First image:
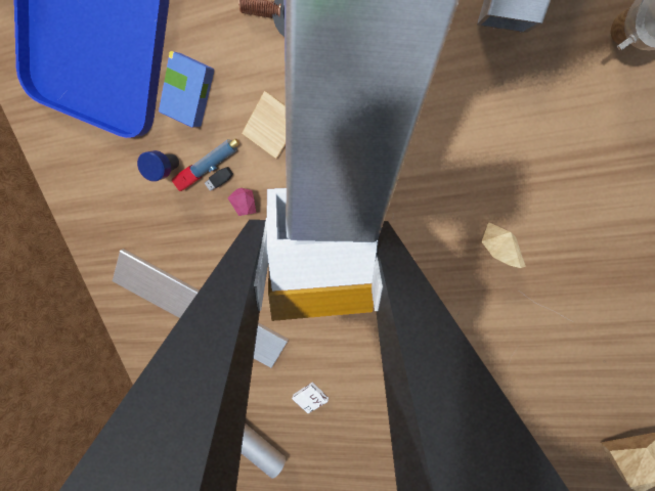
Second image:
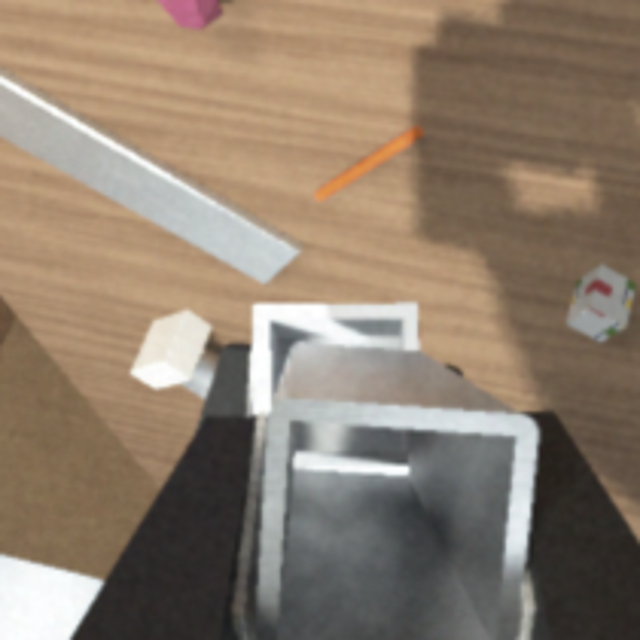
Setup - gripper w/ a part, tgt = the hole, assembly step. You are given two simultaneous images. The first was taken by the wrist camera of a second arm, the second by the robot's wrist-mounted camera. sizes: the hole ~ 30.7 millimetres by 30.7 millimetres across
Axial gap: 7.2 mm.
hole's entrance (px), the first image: (317,212)
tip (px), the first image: (331,206)
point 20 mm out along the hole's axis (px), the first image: (317,163)
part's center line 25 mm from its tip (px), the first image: (339,148)
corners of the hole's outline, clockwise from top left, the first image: (275,193), (350,189), (366,234), (276,240)
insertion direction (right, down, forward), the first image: [-0.02, 0.77, 0.63]
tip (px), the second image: (355,414)
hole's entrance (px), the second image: (337,384)
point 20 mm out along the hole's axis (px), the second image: (335,368)
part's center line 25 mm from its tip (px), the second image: (360,430)
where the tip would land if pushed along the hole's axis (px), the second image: (355,419)
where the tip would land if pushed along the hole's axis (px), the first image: (330,223)
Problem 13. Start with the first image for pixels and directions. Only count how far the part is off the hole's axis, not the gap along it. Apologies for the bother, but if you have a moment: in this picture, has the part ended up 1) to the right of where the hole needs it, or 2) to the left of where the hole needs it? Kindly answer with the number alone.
1
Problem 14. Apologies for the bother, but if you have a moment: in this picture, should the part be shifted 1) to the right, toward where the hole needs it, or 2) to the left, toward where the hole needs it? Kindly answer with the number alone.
2
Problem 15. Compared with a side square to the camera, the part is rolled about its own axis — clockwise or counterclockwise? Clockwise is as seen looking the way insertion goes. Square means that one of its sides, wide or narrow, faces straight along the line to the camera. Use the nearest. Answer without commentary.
counterclockwise
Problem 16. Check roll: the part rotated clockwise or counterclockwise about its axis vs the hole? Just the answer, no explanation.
clockwise
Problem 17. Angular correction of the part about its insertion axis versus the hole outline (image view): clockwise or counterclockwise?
counterclockwise
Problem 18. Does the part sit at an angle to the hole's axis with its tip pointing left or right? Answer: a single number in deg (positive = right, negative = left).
-4
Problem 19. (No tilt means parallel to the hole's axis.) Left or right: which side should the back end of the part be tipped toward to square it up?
Left
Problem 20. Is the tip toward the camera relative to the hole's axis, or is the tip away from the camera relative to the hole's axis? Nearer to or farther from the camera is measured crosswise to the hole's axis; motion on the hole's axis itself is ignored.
toward
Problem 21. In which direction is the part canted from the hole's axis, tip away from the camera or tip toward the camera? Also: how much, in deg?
away, 15 degrees
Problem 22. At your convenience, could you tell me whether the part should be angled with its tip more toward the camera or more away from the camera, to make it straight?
Toward
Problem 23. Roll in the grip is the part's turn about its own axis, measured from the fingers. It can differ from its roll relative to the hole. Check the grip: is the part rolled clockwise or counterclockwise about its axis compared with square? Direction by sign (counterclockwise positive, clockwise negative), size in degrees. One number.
-5
